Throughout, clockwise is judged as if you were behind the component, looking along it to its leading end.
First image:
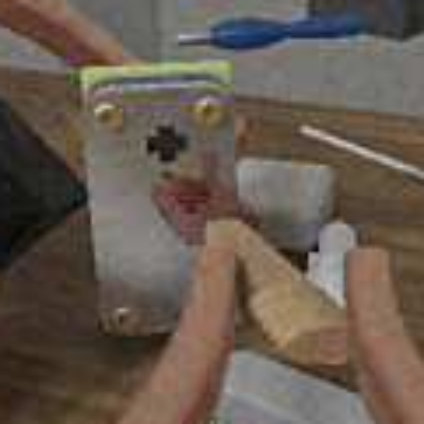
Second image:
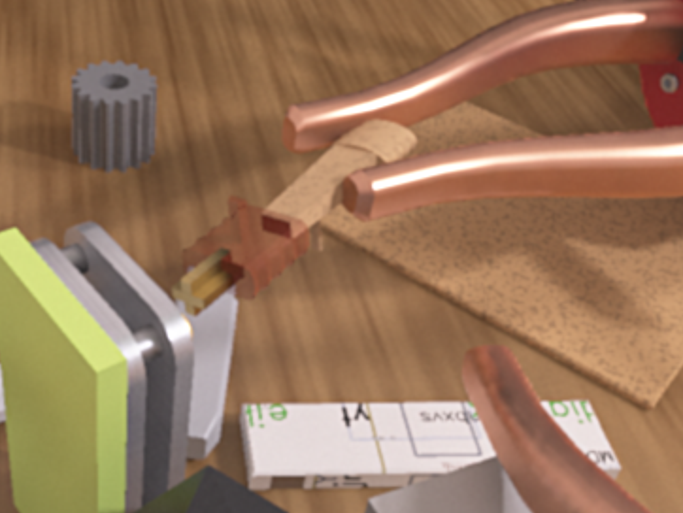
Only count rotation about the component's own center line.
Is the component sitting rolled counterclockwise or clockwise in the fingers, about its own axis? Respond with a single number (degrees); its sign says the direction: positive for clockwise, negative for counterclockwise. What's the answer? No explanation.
12
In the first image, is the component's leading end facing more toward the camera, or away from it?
away
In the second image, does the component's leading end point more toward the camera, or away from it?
toward
